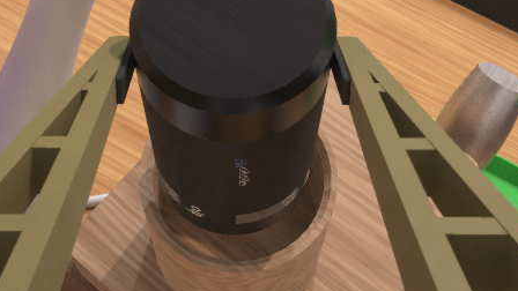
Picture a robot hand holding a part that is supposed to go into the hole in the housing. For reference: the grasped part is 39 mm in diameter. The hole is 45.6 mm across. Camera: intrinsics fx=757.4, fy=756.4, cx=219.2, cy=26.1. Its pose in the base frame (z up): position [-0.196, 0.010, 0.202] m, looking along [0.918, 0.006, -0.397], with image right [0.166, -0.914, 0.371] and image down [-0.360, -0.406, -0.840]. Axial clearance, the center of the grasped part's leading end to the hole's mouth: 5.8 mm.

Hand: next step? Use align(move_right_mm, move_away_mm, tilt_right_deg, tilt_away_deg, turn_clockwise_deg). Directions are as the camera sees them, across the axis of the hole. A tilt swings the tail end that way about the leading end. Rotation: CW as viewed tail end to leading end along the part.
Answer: align(1.1, 0.0, 0, 0, 0)
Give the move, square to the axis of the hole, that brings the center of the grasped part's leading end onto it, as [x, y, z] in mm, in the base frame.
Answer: [0.2, -1.0, 0.4]
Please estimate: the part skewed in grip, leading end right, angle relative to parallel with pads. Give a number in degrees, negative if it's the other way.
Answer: 0
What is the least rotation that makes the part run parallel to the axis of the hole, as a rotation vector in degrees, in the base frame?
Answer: [0, 0, 0]
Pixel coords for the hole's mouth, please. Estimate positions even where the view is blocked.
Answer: x=238, y=172
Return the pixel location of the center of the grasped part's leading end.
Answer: x=233, y=163
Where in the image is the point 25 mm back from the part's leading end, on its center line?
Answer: x=233, y=118
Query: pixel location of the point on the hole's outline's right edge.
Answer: x=324, y=173
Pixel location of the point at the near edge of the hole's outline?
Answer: x=237, y=258
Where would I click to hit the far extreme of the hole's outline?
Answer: x=238, y=97
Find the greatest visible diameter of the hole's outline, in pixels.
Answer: 172 px
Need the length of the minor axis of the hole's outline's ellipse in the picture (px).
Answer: 160 px
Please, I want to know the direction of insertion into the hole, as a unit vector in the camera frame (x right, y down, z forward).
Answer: [0.01, 0.57, 0.82]
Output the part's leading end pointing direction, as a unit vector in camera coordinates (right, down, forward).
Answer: [0.02, 0.56, 0.82]
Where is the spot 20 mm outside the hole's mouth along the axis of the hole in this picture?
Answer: x=238, y=139
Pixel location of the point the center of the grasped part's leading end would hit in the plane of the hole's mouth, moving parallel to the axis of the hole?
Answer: x=233, y=172
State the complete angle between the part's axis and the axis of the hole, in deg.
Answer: 0°
